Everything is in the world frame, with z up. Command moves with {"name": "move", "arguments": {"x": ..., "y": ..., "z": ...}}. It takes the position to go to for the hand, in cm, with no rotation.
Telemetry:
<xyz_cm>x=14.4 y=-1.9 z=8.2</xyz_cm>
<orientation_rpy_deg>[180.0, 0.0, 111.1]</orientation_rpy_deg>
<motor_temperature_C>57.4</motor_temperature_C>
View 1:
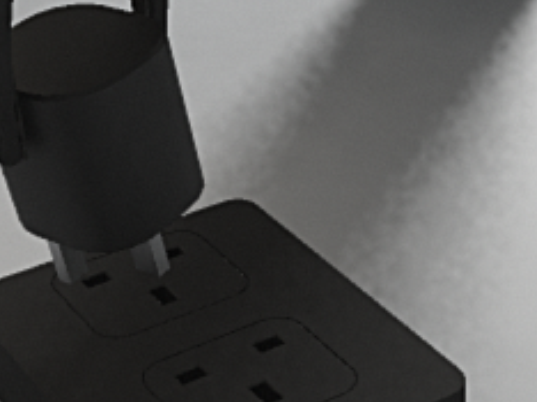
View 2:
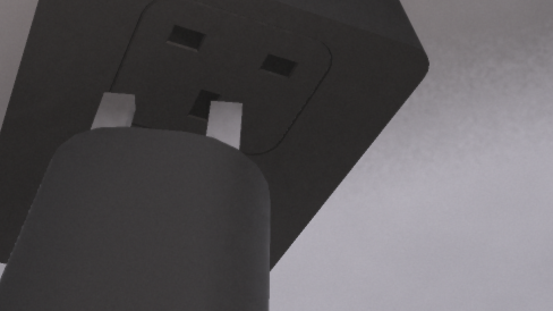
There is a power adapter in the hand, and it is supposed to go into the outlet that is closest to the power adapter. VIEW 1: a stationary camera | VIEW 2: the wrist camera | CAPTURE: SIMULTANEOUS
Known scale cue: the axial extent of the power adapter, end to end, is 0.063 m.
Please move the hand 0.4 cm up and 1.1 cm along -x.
{"name": "move", "arguments": {"x": 13.3, "y": -1.9, "z": 8.6}}
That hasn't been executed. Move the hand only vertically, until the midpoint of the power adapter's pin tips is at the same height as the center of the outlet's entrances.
{"name": "move", "arguments": {"x": 14.4, "y": -1.9, "z": 6.9}}
